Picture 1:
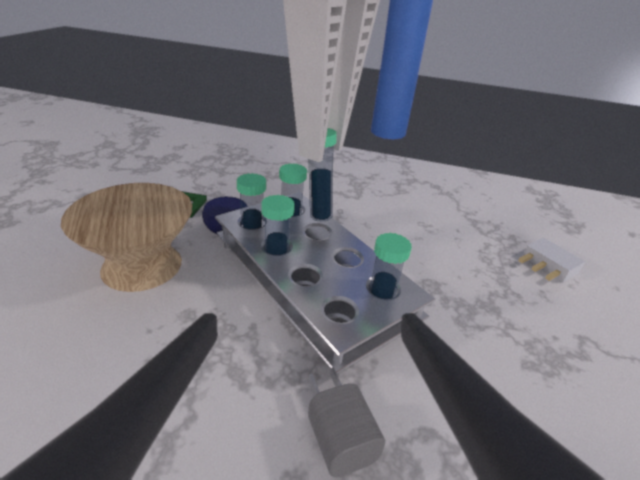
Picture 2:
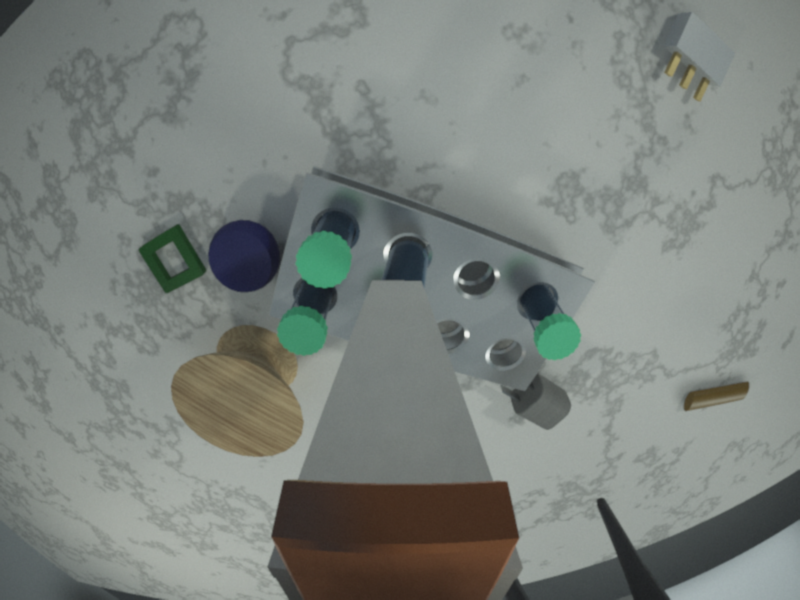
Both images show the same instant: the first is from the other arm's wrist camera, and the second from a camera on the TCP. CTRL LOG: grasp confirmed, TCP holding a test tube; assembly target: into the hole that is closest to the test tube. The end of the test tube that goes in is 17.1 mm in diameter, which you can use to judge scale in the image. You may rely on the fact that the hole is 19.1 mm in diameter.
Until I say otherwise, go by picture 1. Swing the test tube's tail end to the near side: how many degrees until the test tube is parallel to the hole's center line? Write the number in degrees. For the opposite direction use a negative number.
3
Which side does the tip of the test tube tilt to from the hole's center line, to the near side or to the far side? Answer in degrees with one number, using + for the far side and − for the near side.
-3
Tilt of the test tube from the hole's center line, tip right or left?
Right
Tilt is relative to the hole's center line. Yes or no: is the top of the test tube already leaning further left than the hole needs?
yes
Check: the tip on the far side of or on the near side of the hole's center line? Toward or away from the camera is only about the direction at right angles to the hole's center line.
Far side
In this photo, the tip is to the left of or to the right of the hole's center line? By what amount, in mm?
Right, 2 mm
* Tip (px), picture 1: x=321, y=216
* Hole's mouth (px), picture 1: x=317, y=231
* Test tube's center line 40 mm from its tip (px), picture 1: x=320, y=166
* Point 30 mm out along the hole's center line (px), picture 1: x=320, y=197
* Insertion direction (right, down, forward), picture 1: [-0.07, 0.81, 0.58]
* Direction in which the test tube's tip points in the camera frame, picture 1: [0.02, 0.85, 0.53]
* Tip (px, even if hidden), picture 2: x=408, y=257
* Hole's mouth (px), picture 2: x=408, y=255
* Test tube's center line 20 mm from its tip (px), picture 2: x=404, y=278
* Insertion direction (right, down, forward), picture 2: [0.00, -0.49, 0.87]
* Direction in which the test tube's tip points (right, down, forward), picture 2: [0.11, -0.49, 0.86]
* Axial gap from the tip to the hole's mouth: 11 mm
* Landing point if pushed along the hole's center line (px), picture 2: x=408, y=247
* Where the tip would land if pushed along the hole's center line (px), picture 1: x=320, y=229
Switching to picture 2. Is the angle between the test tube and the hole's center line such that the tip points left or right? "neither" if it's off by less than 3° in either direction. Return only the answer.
Right
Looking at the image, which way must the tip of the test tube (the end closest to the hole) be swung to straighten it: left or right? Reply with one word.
left
